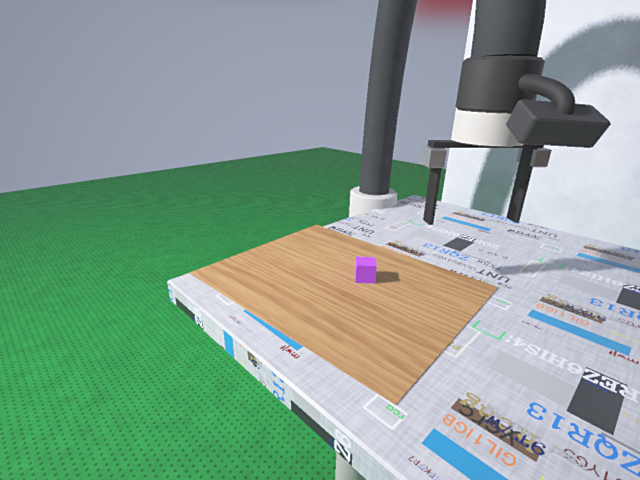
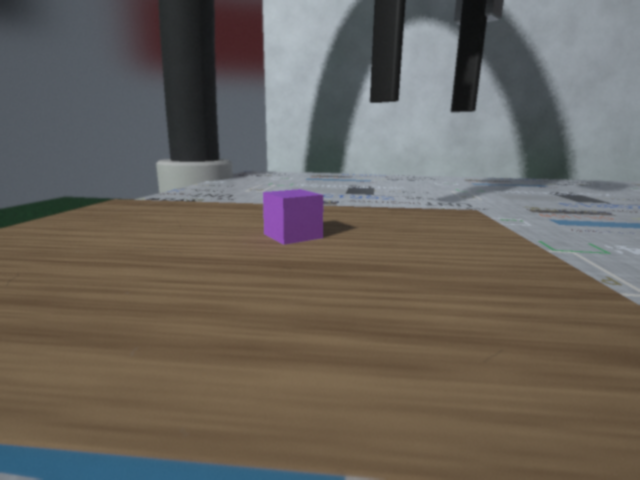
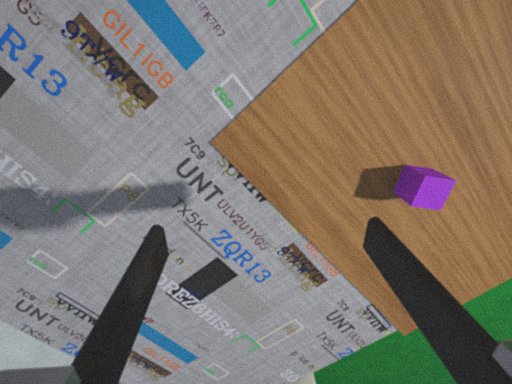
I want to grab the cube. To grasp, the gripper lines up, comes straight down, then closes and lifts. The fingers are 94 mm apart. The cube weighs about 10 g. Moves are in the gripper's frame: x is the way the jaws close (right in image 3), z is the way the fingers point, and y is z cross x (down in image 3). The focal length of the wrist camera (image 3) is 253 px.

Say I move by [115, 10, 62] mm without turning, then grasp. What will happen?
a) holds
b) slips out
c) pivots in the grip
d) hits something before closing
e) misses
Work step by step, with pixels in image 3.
Open fingertips: [353, 194] and [478, 190]
Their height above the table: 8 mm
Way in: clear.
The fingers overlap it by 15 mm from their tips.
Width at the pads: 24 mm
Once gripped, the pads press on it about 5° from head-on.
Weight: about 10 g
Center of mass: [422, 186], 6 mm horizontally from the middle of where it's gripped
The pads can hold that.
Answer: a

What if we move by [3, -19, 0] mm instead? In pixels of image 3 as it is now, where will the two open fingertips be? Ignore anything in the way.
[167, 204] and [378, 197]

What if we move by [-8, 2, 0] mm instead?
[149, 246] and [346, 238]

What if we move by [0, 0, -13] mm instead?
[159, 259] and [377, 250]

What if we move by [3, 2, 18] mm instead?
[181, 224] and [354, 218]
